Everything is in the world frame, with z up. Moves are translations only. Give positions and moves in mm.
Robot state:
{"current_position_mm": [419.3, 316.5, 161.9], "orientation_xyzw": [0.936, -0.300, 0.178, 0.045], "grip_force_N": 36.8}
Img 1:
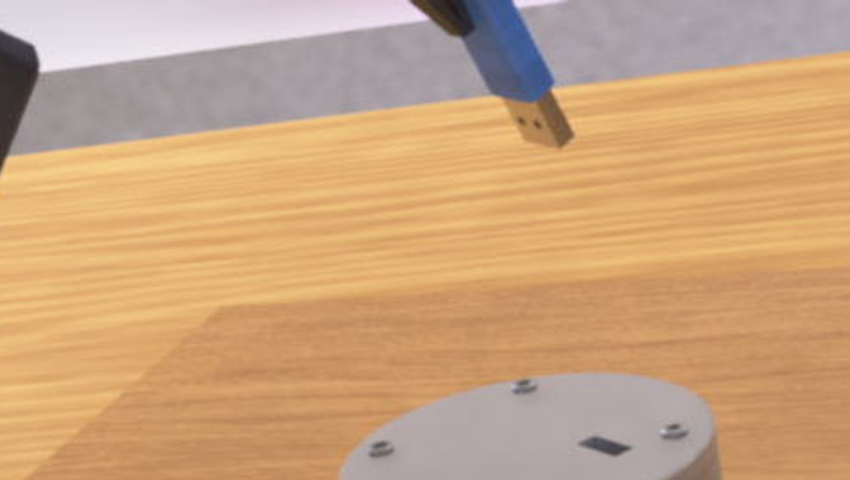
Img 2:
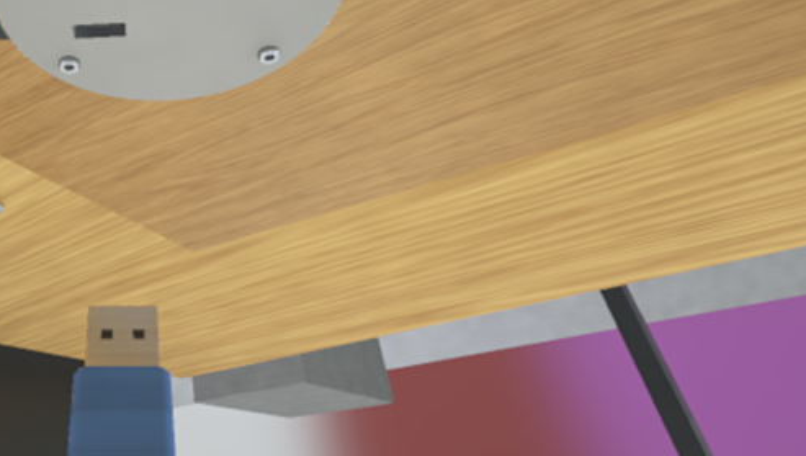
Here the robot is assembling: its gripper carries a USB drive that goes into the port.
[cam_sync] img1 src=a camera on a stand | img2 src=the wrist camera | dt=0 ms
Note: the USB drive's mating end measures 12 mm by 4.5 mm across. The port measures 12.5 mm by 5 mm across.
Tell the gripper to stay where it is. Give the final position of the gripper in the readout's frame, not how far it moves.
[419.3, 316.5, 161.9]
